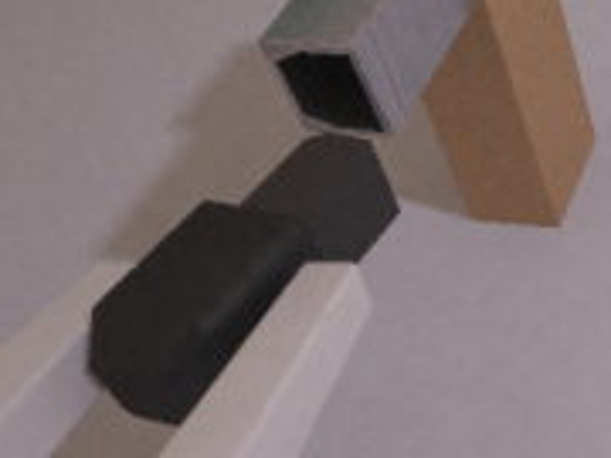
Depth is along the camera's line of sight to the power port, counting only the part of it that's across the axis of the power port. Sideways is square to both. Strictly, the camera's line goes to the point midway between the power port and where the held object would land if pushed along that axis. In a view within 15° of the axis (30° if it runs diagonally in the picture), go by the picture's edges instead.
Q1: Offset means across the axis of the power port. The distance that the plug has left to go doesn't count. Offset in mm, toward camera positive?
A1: -2.8 mm
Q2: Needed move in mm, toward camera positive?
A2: 2.8 mm
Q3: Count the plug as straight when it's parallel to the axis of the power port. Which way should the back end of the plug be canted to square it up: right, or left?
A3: It should be canted right.
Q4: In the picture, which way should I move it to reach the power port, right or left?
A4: left
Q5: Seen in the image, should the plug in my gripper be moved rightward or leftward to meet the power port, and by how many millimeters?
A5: Leftward, 8.3 mm
